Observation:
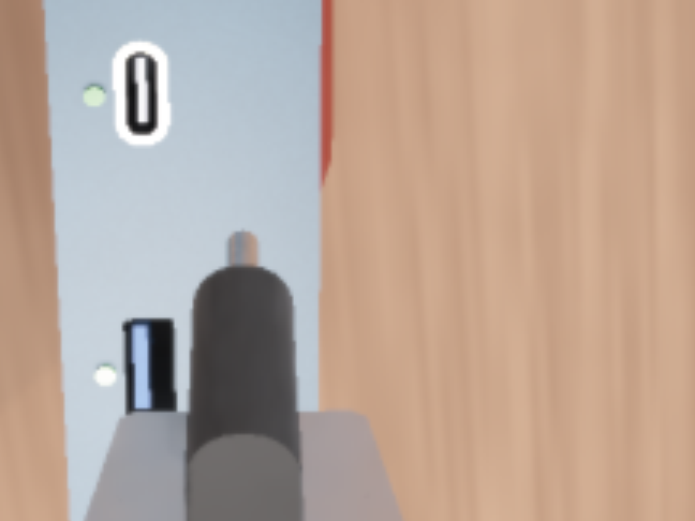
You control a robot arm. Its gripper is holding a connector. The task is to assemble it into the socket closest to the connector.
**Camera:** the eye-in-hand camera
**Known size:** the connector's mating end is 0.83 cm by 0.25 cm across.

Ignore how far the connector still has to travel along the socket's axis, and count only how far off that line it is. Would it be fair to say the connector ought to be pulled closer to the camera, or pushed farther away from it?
pulled
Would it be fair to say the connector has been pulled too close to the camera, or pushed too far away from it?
pushed
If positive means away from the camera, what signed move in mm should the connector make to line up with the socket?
-1 mm
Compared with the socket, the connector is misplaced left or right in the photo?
Right
